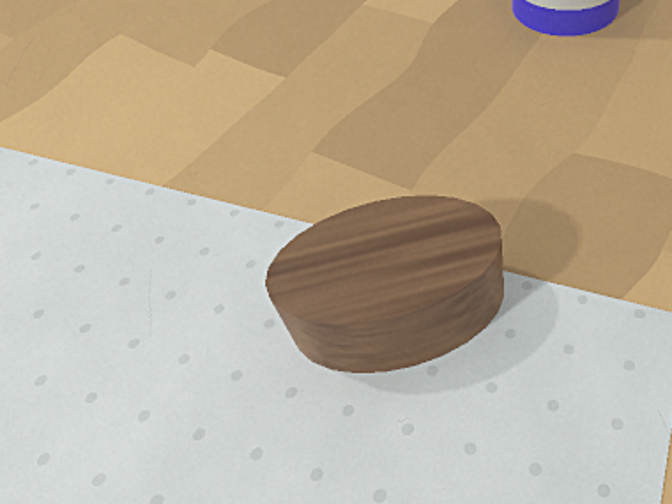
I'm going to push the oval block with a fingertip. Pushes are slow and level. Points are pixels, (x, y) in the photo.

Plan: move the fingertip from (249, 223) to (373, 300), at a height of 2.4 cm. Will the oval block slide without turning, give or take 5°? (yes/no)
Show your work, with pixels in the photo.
In the photo, it goes mostly right.
The center of mass is at (394, 282). Projected to the push's height, it's at (390, 267).
The push's line passes below the center of mass.
Pushing right, below the center of mass, turns it counterclockwise.
Answer: no
